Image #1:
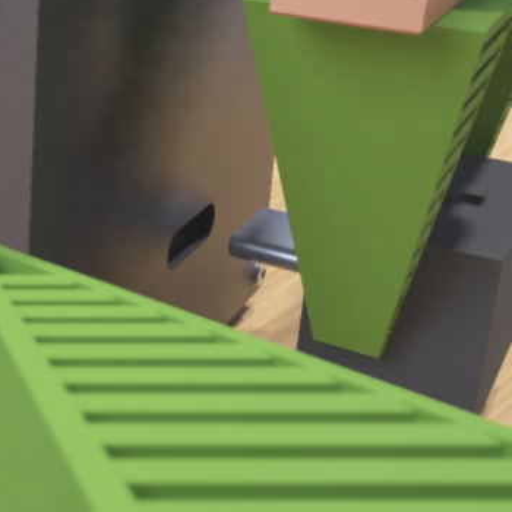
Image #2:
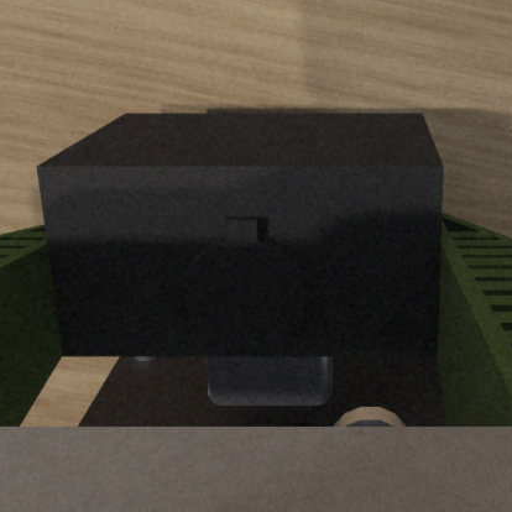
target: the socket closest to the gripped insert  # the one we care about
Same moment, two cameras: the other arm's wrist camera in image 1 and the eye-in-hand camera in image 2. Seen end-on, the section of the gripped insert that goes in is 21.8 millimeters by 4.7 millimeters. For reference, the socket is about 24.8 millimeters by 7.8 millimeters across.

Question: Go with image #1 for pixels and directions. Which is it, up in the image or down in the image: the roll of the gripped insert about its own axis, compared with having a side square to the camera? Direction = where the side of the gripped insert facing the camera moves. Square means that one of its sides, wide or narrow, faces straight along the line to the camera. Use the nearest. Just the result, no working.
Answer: Down

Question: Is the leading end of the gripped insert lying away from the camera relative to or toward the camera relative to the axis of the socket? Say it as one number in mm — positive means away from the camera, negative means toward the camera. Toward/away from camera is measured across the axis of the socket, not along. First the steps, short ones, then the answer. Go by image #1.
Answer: Image #1: tip at (246, 230), socket at (192, 235)
Image #2: tip at (271, 397), socket at (358, 434)
Let g be the gap along the axis, d the offset away from image #1's camera, and s the offset downward in image #1
s ≈ -3.4 mm
In image #1 it looks 9.9 mm out along the axis: 0.95 g + 0.3 d = 9.9
In image #2 it looks -15.4 mm across the axis (right is positive): -0.92 d + 0.39 s = -15.4
Solving: g = 5.6 mm, d = 15.3 mm
=> +15.3

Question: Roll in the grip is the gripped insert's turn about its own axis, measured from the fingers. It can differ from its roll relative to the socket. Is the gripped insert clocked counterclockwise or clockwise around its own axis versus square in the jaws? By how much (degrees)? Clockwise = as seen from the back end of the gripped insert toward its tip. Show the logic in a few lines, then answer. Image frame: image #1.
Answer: Across its tip, its midline runs from (244, 240) to (247, 220)
Square in the fingers, that would run from (244, 240) to (247, 220)
So it's rolled about 0°
=> 0°

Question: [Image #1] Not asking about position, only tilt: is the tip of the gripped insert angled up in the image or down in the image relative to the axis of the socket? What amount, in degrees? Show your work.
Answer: Tip at (246, 230)
30 mm back along its center line: (406, 269)
If it were straight, that would be at (407, 266)
The difference has a component of 3.0 px down in the image
At about 5.36 px/mm, that's 3.0 / 5.36 = 0.6 mm
Its back end leans asin(0.6 / 30) = 1° that way, so its tip points up in the image
=> Up, 1°

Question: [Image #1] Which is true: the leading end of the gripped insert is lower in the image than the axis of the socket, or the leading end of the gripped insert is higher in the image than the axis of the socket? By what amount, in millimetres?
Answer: Higher, 3.4 mm

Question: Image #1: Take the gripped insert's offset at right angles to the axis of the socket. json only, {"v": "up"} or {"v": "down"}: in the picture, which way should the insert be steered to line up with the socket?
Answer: {"v": "down"}
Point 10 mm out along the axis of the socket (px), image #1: (243, 247)
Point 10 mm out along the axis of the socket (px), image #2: (358, 385)
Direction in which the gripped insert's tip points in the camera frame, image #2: [0.00, 0.97, 0.26]
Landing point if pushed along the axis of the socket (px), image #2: (272, 423)
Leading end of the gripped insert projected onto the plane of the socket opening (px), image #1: (218, 224)
